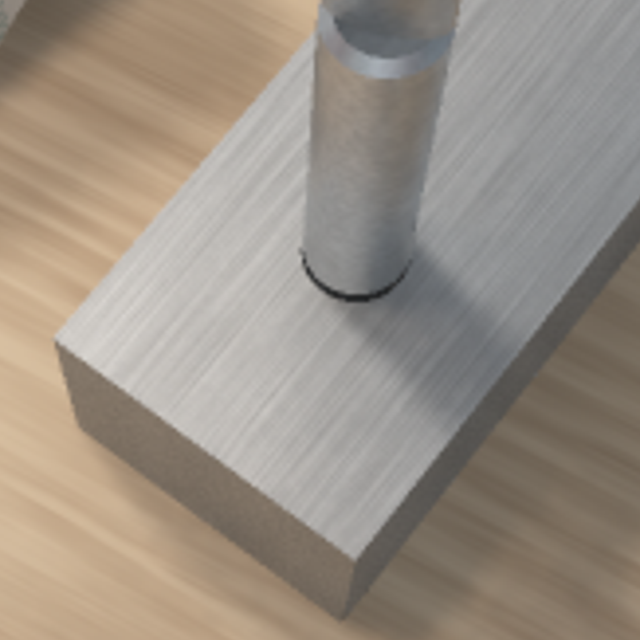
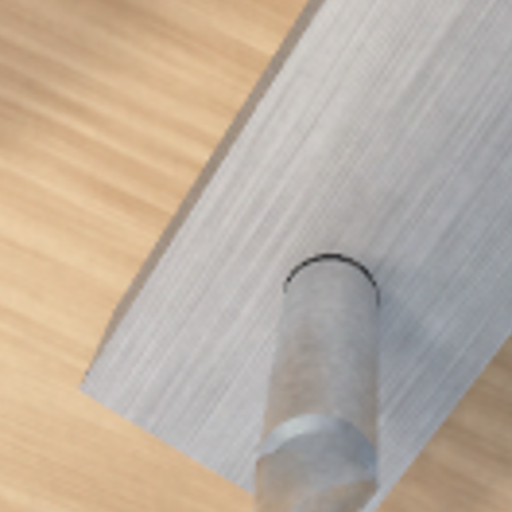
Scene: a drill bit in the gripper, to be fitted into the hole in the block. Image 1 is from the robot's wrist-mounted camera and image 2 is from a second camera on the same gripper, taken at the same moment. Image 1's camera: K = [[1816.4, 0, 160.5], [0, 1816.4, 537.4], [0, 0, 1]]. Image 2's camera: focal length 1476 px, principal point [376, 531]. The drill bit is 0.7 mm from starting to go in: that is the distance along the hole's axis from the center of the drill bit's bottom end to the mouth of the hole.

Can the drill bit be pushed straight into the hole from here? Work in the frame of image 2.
Yes. It's lined up and straight, so guide it straight in.
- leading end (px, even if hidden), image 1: [356, 248]
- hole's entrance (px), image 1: [356, 251]
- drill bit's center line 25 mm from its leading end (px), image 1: [370, 143]
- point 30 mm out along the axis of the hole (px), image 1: [373, 122]
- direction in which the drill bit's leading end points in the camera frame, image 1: [0.05, 0.27, 0.96]
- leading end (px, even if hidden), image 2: [330, 303]
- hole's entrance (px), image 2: [330, 301]
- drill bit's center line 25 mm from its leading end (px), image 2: [324, 379]
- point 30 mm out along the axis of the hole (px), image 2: [323, 394]
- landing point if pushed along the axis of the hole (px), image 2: [330, 301]
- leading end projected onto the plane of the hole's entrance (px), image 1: [356, 251]
